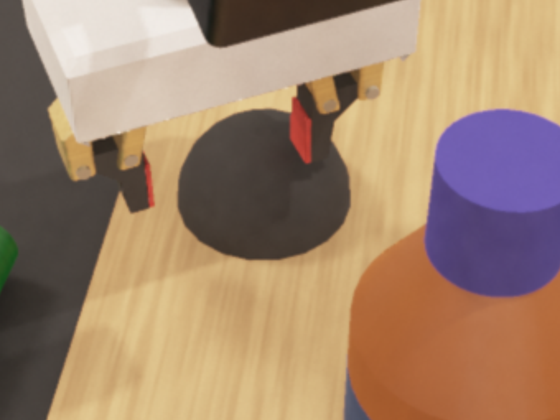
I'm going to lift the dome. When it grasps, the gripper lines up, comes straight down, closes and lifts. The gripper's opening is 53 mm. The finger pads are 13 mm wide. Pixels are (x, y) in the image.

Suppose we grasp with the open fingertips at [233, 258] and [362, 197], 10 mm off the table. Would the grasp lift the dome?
No.
